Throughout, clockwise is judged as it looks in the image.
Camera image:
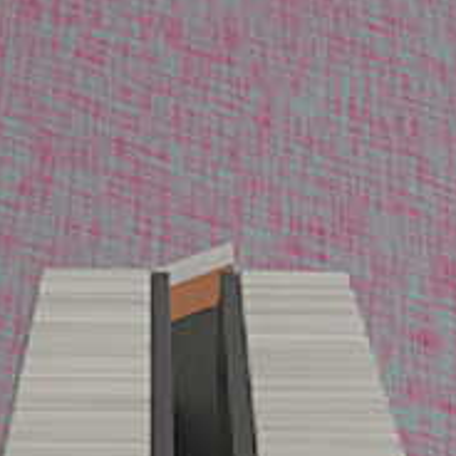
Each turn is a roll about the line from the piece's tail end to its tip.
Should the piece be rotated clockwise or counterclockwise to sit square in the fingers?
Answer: clockwise
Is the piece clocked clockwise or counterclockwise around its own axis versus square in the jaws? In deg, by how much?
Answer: 23.3 degrees counterclockwise
